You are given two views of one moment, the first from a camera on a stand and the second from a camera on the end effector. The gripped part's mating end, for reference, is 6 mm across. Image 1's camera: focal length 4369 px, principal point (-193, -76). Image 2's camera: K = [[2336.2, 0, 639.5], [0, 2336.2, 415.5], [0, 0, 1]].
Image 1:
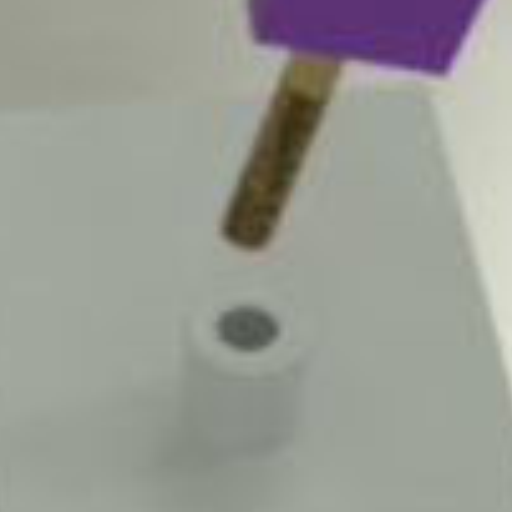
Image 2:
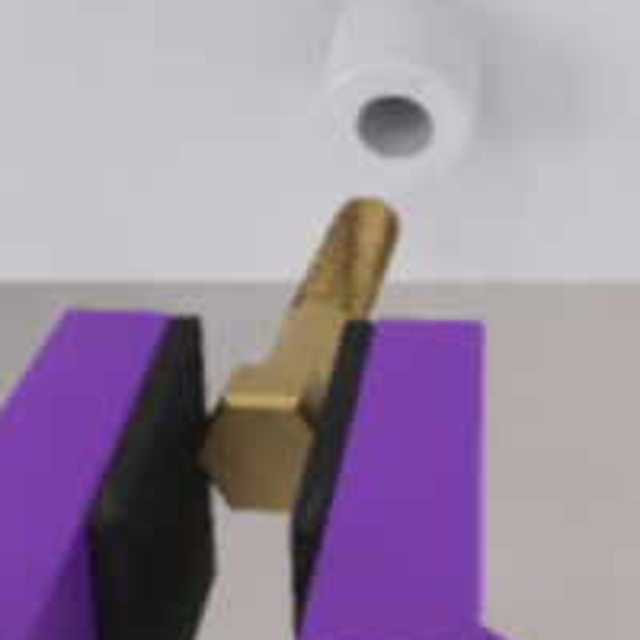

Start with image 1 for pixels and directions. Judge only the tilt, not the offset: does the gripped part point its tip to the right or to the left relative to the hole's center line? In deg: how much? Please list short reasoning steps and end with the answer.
Tip at (244, 234)
20 mm back along its center line: (301, 96)
If it were straight, that would be at (249, 99)
The difference has a component of 51.9 px to the right
At about 9.37 px/mm, that's 51.9 / 9.37 = 5.5 mm
Its back end leans asin(5.5 / 20) = 16° that way, so its tip points to the left
Answer: Left, 16 degrees

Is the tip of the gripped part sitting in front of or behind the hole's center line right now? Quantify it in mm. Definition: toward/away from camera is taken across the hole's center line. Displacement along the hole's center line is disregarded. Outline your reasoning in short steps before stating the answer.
Image 1: tip at (244, 234), hole at (246, 328)
Image 2: tip at (367, 226), hole at (395, 127)
Let g be the gap along the axis, d the offset away from image 1's camera, and s the offset to the right in image 1
s ≈ -0.8 mm
In image 1 it looks 10.3 mm out along the axis: 0.71 g + 0.7 d = 10.3
In image 2 it looks -1.1 mm across the axis (right is positive): -1.0 d - 0.02 s = -1.1
Solving: g = 13.4 mm, d = 1.1 mm
Answer: Behind, 1.1 mm

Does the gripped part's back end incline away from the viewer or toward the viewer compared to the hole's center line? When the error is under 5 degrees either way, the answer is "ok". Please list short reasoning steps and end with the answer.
If it were straight, the gripped part would be seen about 47° from end-on
It's seen about 54° from end-on
Its back end leans 54 - 47 = 7° away from the viewer, so its tip points toward the viewer
Answer: Away
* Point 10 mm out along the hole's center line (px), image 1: (249, 264)
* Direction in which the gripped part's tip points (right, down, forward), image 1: [-0.26, 0.79, 0.56]
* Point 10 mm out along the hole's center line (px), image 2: (384, 196)
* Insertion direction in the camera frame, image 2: [0.01, -0.69, 0.72]
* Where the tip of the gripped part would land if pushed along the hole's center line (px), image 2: (382, 132)
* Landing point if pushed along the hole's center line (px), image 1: (240, 321)
